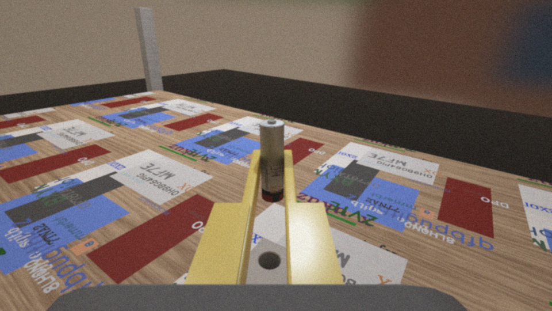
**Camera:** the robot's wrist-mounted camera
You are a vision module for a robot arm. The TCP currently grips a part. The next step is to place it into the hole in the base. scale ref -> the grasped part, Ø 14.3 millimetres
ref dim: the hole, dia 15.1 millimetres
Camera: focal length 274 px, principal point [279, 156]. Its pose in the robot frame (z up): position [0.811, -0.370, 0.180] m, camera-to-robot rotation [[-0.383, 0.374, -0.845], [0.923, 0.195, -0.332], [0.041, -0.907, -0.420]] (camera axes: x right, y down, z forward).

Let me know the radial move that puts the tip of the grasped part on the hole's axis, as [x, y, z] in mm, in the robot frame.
[11.1, 4.0, 0.0]
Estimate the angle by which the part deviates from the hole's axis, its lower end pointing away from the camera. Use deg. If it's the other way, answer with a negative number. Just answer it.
-0.2
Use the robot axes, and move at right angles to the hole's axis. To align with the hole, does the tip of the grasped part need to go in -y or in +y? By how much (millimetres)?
+y, 4.0 mm
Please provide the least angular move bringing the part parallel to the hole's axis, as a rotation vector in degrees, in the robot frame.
[-2, -1, 0]
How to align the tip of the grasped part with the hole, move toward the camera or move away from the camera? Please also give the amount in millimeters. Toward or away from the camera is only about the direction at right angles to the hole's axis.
Toward, 11.7 mm
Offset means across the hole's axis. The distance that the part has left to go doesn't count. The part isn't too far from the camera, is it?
Yes, it is.
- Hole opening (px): [269, 260]
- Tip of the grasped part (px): [272, 196]
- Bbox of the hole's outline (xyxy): [258, 251, 280, 268]
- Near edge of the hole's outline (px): [269, 268]
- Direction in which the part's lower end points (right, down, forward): [0.00, 0.91, 0.42]
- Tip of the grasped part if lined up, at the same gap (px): [271, 207]
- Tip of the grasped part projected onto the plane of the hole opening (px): [271, 247]
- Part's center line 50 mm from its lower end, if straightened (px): [275, 122]
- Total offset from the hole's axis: 11.8 mm
